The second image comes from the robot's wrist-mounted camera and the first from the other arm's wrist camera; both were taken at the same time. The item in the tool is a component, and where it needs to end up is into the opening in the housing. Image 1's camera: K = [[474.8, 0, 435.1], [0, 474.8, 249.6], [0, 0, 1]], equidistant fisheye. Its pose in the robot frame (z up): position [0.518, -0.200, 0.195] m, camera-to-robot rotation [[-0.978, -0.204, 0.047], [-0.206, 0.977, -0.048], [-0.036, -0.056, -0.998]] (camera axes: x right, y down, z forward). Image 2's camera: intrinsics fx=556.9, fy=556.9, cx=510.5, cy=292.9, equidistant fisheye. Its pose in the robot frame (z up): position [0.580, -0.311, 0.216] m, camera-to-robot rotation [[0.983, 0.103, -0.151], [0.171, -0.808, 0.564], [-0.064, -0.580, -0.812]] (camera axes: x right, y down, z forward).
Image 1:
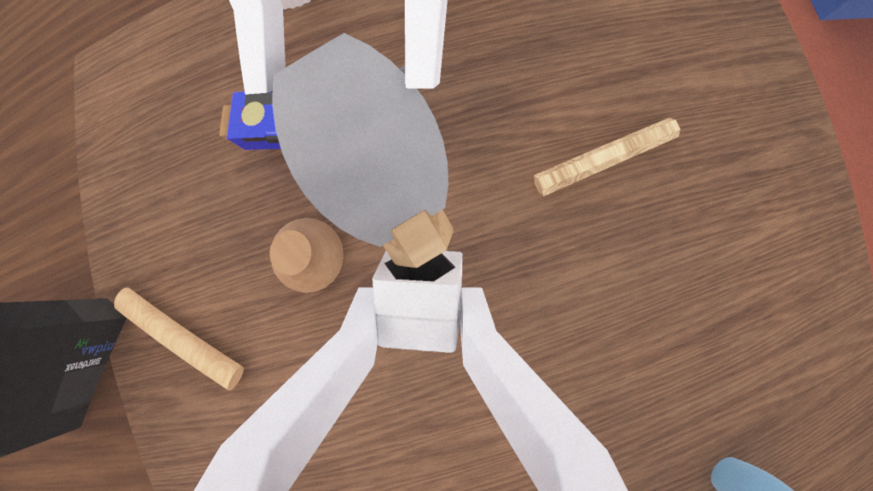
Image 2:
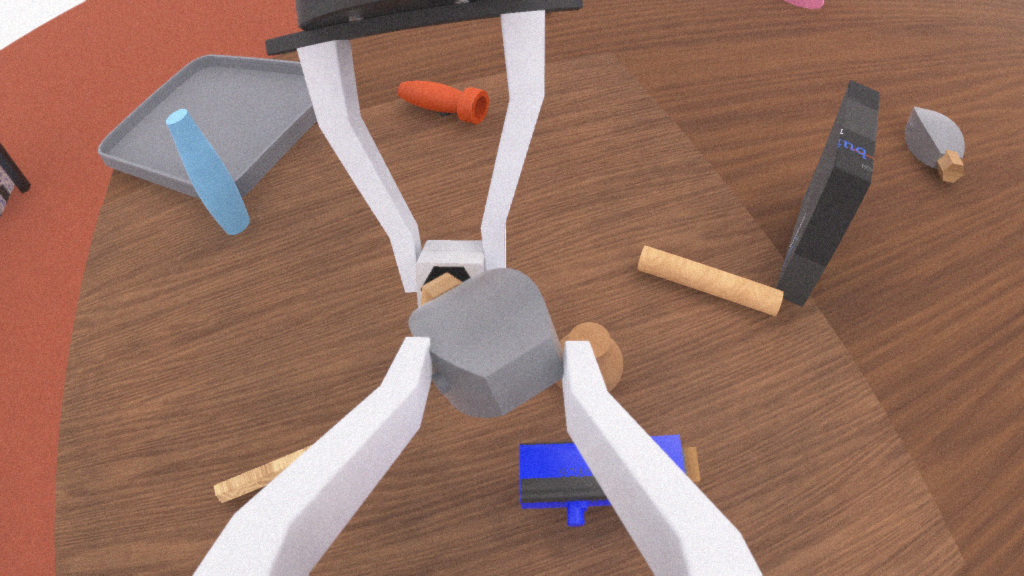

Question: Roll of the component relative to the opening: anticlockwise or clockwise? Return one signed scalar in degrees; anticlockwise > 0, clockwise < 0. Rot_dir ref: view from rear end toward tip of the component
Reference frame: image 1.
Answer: 21
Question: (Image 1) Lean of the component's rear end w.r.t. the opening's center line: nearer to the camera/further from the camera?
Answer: Nearer
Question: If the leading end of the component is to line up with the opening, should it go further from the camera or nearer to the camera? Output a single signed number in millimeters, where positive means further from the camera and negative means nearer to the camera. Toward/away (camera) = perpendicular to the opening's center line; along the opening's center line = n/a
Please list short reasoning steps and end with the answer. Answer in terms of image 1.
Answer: Image 1: tip at [425, 248], opening at [419, 265]
Image 2: tip at [443, 298], opening at [449, 290]
Let g be the gap along the axis, d the offset away from image 1's camera, and s the offset to the right in image 1
s ≈ 1.8 mm
In image 1 it looks 4.8 mm out along the axis: 0.89 g + 0.46 d = 4.8
In image 2 it looks 3.5 mm out along the axis: 0.45 g + 0.82 d + 0.37 s = 3.5
Solving: g = 5.0 mm, d = 0.7 mm
Final answer: -0.7
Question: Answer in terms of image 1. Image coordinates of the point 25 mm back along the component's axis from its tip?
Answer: [382, 176]
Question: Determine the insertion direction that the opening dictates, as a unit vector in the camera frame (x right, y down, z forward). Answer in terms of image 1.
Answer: [0.00, 0.90, 0.43]
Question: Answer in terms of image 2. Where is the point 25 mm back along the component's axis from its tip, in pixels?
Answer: [470, 324]
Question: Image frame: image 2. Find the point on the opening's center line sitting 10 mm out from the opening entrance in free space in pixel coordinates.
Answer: [446, 302]
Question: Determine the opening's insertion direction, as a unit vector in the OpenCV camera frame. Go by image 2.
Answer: [0.02, -0.44, 0.90]
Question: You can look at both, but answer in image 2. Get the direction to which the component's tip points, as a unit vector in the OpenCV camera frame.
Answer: [-0.44, -0.31, 0.84]
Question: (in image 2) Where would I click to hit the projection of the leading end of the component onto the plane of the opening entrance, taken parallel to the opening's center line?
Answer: [445, 292]
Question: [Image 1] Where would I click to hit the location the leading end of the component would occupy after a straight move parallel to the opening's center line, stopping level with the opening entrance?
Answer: [425, 264]
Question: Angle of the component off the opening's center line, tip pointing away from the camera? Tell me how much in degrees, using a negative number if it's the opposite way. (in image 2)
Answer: 14
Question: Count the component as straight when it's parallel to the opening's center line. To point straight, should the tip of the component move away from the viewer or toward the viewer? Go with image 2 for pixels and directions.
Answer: toward
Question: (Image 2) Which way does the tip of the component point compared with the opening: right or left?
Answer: Left
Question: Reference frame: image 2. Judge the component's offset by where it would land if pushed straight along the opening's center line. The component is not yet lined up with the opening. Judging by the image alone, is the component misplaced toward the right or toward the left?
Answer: Toward the left
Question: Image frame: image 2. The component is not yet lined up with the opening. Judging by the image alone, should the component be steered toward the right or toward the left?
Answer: Toward the right
